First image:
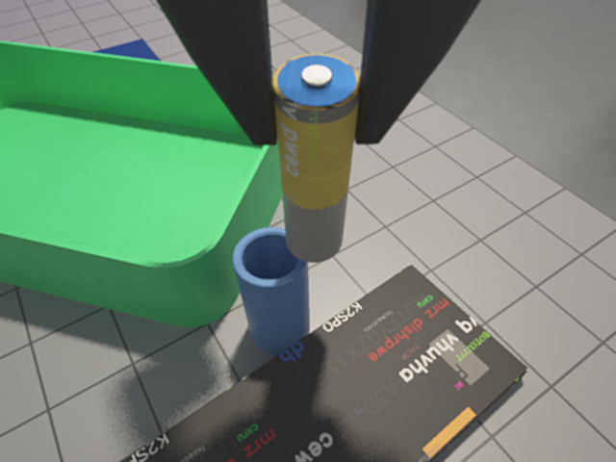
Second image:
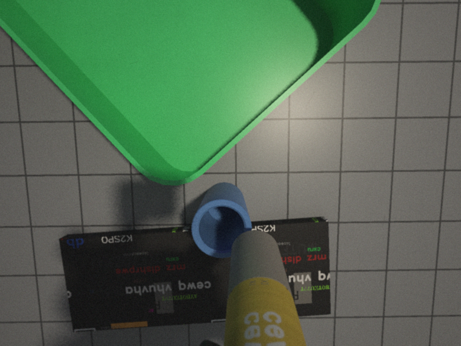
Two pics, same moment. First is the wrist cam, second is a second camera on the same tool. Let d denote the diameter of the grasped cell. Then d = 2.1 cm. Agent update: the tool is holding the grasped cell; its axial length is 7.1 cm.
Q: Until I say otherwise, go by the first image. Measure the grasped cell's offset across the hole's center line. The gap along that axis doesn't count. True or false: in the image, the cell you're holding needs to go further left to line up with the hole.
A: True
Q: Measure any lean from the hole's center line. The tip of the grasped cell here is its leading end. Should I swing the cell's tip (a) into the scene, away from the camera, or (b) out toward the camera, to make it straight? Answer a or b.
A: b
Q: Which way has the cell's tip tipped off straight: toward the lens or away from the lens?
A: Away from the lens, by 7°.
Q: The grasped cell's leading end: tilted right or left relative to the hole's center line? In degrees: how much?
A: 0°
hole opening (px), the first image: (270, 254)
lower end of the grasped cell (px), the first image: (314, 238)
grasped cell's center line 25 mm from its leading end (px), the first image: (314, 196)
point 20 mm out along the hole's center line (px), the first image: (265, 219)
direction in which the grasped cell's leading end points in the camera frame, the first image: [0.00, 0.56, 0.83]
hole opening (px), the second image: (221, 229)
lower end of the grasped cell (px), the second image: (254, 251)
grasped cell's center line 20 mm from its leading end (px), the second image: (257, 281)
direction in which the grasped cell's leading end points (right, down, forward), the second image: [0.05, -0.21, 0.98]
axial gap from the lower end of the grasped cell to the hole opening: 7 mm
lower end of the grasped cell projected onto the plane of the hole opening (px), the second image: (253, 244)
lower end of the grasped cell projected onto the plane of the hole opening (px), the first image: (314, 250)
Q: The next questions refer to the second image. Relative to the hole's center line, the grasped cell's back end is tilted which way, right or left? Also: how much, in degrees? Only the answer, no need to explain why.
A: 4° left
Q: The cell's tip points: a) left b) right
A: b
